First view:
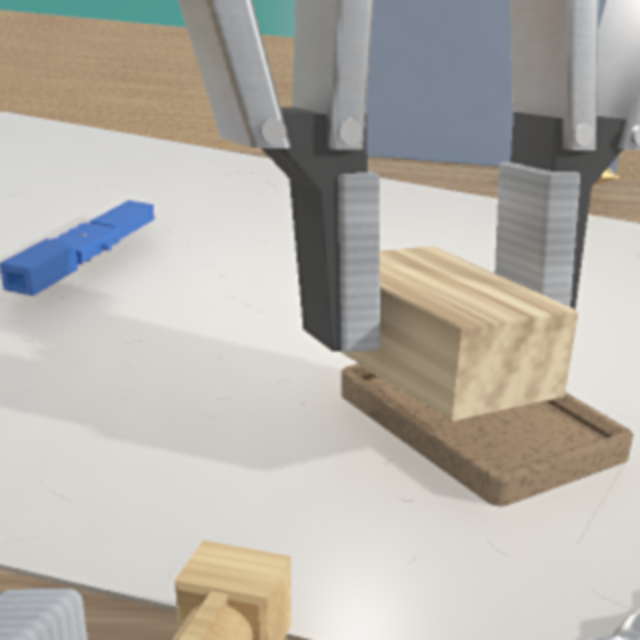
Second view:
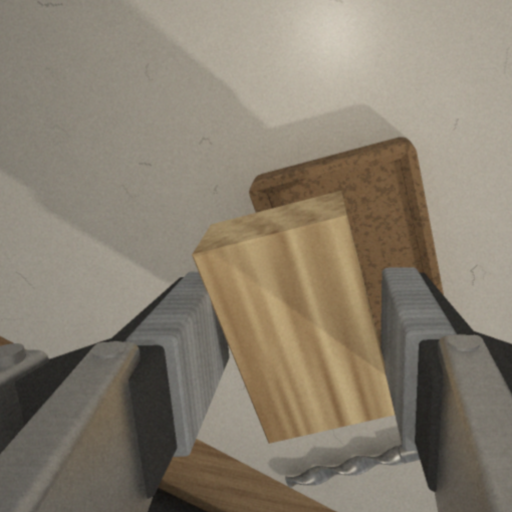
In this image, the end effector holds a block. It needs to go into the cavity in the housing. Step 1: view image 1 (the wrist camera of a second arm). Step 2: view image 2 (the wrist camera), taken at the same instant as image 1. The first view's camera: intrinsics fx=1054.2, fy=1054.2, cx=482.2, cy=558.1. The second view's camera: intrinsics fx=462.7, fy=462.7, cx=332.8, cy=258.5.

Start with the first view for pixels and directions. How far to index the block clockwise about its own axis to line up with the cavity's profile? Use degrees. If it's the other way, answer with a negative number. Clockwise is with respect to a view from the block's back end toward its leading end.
-1
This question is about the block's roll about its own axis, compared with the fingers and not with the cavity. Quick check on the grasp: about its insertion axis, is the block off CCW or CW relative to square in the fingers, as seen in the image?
CCW
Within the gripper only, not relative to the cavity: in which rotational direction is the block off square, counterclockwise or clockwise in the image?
Counterclockwise
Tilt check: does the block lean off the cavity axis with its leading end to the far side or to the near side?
Near side
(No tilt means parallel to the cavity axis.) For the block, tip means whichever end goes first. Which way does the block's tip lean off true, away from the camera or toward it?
Toward
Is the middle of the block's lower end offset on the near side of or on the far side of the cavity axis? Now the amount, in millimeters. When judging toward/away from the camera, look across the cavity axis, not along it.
Near side, 8.7 mm
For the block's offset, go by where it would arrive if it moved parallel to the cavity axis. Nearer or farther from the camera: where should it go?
farther
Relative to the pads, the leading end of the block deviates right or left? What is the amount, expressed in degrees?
Left, 1 degree
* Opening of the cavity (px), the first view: (484, 399)
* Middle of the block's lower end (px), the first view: (437, 368)
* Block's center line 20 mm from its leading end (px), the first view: (446, 283)
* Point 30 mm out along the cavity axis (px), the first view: (497, 282)
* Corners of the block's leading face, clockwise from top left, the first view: (320, 340), (426, 324), (561, 397), (452, 421)
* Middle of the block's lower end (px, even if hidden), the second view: (304, 299)
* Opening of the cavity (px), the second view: (358, 271)
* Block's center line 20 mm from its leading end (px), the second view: (303, 342)
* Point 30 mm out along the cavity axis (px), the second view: (364, 333)
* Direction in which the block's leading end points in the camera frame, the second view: [-0.04, -0.39, 0.92]
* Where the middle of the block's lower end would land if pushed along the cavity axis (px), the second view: (307, 279)
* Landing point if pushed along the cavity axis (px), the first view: (434, 411)
